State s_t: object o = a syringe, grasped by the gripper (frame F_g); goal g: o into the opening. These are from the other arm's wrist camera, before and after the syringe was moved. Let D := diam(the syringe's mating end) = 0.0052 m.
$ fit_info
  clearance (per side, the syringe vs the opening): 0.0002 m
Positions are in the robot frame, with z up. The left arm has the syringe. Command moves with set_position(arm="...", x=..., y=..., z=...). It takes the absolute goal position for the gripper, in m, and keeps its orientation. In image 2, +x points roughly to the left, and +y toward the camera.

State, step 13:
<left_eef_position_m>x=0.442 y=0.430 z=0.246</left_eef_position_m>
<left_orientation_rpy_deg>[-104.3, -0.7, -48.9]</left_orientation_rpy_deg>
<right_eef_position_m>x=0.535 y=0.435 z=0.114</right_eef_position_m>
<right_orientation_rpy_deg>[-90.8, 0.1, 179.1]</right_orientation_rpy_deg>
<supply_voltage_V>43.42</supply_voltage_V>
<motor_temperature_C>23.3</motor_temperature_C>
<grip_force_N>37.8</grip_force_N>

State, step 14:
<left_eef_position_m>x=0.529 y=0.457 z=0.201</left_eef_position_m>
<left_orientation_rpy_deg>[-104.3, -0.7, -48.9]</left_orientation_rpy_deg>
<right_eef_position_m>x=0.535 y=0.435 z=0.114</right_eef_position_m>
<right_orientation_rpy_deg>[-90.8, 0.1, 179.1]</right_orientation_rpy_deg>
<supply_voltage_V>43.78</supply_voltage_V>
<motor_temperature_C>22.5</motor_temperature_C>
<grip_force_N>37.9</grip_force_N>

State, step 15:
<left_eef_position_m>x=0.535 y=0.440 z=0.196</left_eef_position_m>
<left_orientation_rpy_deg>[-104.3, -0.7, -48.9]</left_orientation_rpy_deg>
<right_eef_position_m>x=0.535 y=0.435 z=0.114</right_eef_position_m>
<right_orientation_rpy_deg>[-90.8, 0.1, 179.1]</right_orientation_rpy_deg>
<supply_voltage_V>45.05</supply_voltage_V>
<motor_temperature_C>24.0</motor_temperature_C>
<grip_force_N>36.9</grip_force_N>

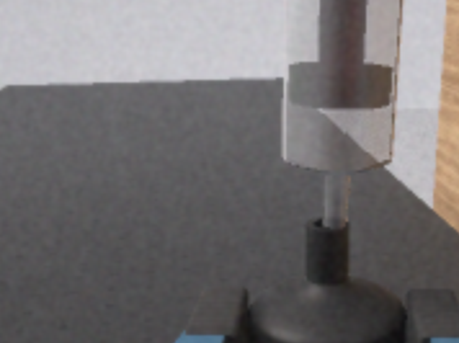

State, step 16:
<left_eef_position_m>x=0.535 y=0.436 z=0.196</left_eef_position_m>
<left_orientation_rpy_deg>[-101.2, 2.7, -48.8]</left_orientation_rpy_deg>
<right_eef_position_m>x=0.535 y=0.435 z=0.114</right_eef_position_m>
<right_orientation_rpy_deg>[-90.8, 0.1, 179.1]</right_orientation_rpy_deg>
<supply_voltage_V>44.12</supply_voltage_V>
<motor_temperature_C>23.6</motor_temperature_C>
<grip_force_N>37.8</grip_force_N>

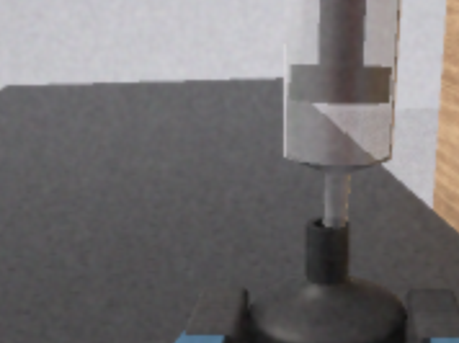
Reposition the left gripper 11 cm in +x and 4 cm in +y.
set_position(arm="left", x=0.645, y=0.476, z=0.196)

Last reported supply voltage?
44.12 V
